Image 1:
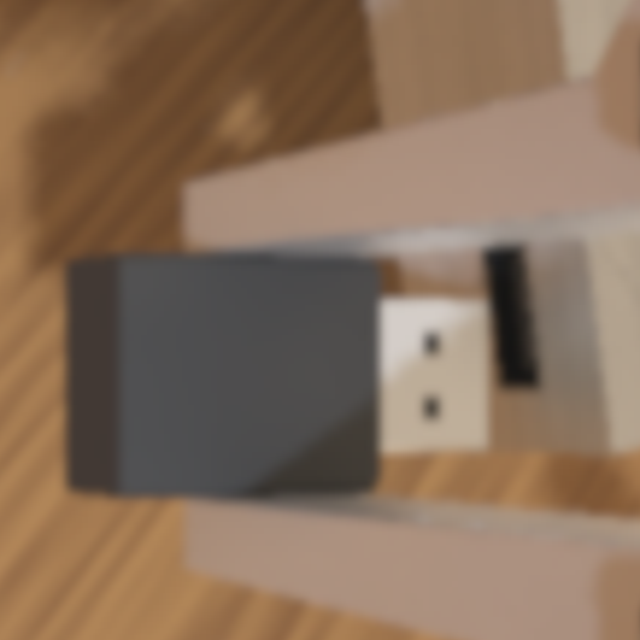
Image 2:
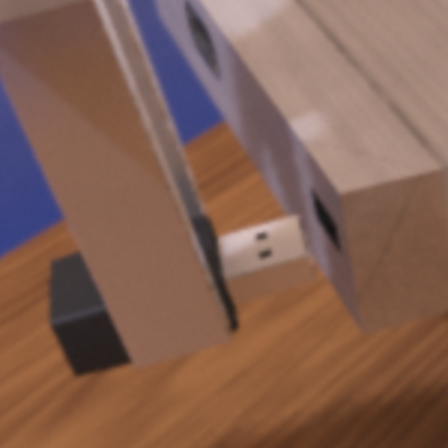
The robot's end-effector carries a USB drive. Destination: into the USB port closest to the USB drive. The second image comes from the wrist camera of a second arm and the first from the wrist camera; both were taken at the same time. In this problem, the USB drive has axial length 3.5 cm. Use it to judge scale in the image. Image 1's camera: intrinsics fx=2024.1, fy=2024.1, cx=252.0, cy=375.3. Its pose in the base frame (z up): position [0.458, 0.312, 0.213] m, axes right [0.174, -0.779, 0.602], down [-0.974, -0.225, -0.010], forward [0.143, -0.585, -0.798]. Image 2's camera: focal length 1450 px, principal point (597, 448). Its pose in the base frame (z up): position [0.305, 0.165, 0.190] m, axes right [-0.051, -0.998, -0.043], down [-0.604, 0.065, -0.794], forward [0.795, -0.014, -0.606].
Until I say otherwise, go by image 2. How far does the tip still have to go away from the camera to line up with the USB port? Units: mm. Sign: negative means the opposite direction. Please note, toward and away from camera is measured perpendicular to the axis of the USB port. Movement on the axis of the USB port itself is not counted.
+3.4

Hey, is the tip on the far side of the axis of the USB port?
no

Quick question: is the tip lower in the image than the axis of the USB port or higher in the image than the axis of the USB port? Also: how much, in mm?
lower, 2.9 mm

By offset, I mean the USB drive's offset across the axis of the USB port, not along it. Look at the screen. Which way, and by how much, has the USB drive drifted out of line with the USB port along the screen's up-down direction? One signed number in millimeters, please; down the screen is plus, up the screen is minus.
+2.9 mm

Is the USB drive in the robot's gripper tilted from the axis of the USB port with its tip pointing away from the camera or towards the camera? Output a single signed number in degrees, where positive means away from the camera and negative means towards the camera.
-11.5

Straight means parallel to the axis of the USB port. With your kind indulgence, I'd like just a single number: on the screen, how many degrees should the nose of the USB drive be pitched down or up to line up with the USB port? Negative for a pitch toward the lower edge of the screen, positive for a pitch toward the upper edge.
-2.0°

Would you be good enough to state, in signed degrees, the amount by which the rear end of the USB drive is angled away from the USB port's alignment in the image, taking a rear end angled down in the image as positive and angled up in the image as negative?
+2.0°
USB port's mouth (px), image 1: (510, 314)
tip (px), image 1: (473, 375)
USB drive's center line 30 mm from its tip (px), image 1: (146, 375)
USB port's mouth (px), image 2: (326, 220)
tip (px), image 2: (308, 247)
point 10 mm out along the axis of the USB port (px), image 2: (257, 237)
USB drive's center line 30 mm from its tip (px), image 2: (96, 308)
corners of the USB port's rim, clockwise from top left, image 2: (310, 186), (336, 223), (341, 256), (316, 218)
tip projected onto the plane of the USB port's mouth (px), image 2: (336, 240)
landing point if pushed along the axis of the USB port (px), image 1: (509, 367)

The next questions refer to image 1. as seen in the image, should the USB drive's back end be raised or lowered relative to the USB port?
it should be lowered.

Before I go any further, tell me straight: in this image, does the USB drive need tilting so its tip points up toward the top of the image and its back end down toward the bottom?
Yes

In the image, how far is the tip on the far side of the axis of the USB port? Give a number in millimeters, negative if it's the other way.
+1.5
